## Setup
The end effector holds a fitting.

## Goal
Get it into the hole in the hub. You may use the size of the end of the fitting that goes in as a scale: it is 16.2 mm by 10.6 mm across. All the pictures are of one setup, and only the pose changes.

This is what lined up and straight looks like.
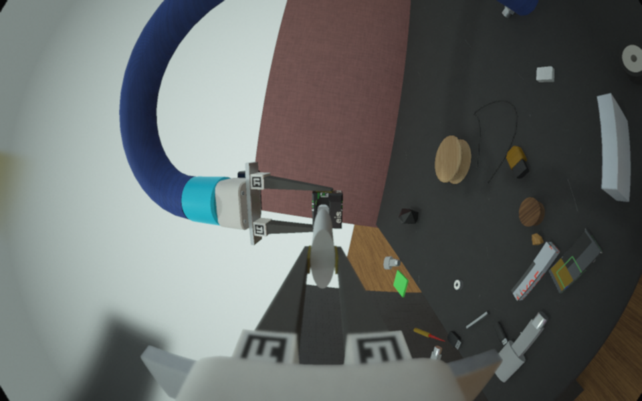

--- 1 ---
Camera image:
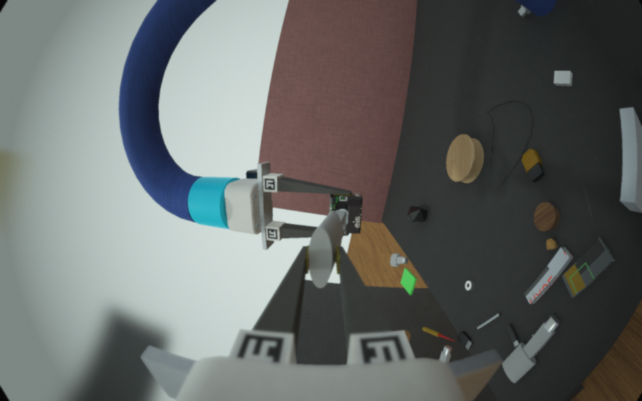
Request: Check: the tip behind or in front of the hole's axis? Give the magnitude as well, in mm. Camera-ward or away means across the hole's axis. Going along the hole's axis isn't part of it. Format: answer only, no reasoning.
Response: 2.3 mm behind
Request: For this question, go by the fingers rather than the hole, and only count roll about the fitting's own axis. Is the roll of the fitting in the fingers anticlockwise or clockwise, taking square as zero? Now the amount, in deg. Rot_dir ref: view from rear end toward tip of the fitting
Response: 0°
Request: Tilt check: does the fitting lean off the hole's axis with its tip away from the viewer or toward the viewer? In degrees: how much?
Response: 7° away
